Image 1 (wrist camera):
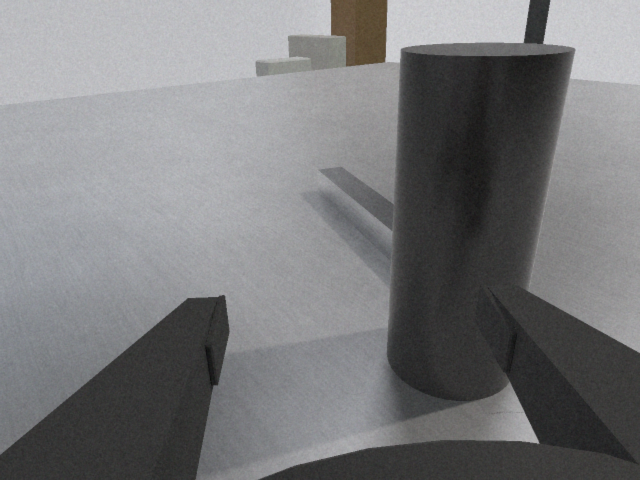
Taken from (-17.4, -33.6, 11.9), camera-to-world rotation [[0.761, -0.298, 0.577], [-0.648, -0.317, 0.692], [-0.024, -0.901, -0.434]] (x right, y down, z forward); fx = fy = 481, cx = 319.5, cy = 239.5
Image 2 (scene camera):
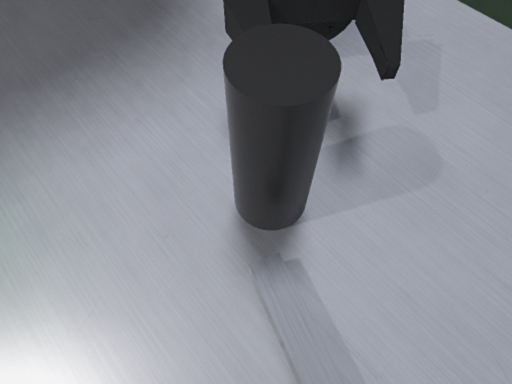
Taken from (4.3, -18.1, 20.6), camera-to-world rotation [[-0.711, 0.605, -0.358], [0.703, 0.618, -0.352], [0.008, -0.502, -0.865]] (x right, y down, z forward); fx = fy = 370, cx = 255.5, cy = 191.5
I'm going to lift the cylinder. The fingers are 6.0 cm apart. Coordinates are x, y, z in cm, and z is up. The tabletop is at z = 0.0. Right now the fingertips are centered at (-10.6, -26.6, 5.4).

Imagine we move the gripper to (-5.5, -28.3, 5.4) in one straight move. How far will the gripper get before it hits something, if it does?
All the way
